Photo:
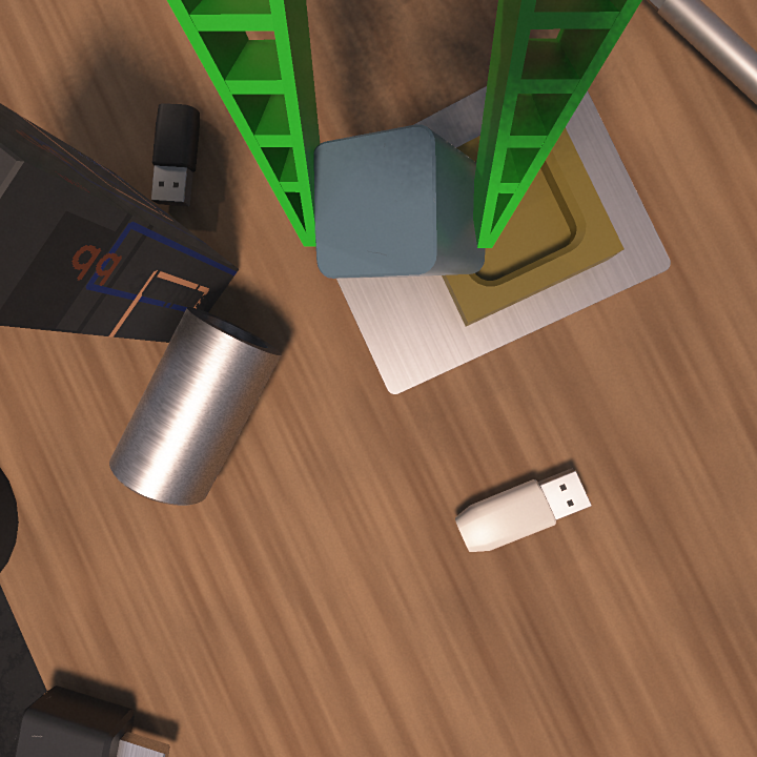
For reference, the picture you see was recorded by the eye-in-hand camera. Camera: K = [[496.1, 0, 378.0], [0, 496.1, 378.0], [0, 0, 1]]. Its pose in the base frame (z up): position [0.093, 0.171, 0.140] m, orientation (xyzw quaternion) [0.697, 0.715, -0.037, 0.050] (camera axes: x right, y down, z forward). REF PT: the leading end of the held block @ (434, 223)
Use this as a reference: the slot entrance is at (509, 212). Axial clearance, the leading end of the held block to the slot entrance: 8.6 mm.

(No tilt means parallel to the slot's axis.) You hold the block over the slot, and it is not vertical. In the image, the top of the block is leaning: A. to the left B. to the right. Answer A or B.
A
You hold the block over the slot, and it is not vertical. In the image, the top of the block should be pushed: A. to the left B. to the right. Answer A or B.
B
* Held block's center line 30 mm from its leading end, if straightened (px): (433, 181)
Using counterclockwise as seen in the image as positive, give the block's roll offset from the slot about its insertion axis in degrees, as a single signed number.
-25.8
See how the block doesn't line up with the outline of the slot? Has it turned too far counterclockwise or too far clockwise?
clockwise
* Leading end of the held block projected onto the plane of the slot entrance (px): (434, 231)
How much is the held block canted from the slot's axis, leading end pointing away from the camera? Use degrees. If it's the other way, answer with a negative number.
14.4
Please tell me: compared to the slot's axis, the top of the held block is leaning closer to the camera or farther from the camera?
Closer
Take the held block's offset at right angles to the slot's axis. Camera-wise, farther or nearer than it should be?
Nearer
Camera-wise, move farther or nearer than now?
Farther
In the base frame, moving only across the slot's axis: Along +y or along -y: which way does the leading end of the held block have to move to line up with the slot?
+y
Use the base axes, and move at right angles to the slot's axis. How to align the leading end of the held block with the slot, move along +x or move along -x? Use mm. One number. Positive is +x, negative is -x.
-5.3
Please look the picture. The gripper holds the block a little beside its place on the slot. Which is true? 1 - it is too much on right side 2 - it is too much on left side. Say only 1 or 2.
2
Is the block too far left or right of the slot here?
left
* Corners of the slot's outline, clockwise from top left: (435, 188), (537, 136), (585, 236), (481, 286)
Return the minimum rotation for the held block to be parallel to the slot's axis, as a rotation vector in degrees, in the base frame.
[-19, -11, 0]
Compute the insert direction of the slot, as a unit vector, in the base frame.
[0.00, 0.00, -1.00]
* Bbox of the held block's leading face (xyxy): [387, 163, 483, 275]
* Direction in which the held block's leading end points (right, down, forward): [0.44, -0.19, 0.88]
